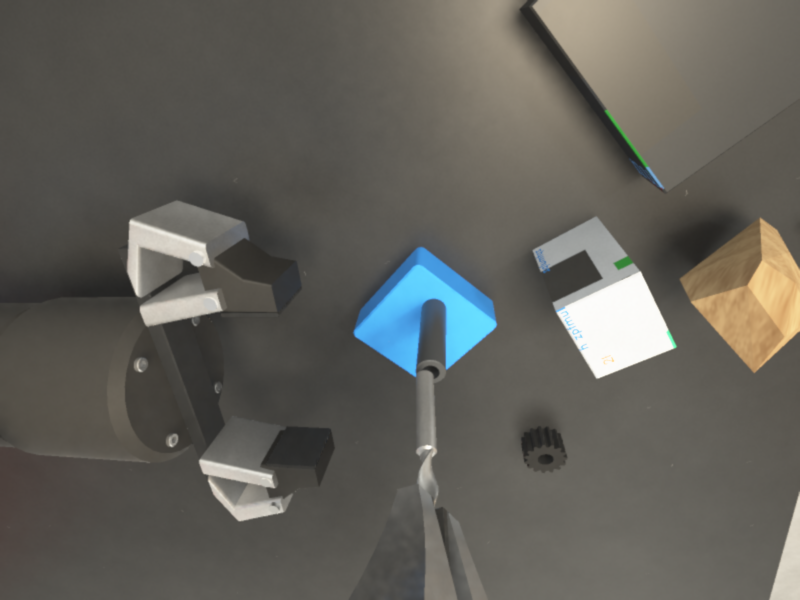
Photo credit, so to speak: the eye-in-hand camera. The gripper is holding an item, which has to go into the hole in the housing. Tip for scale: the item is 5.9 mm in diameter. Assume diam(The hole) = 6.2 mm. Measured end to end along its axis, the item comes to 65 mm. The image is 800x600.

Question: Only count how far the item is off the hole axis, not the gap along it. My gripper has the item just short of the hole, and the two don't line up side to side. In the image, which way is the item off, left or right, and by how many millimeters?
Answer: Left, 2 mm
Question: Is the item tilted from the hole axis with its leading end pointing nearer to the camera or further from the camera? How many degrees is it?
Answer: 7 deg nearer
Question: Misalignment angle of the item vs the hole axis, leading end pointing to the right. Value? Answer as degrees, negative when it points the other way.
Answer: -4
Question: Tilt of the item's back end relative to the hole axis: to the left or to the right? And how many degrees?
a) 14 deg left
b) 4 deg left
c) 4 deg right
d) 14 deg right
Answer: c
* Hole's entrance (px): (430, 372)
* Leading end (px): (424, 375)
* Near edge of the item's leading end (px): (424, 370)
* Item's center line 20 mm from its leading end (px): (425, 425)
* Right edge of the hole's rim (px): (439, 373)
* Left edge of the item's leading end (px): (417, 374)
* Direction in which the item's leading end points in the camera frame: [0.02, -0.63, 0.78]
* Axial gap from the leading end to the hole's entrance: 1 mm
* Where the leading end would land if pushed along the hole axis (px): (424, 372)
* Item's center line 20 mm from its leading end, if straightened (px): (421, 419)
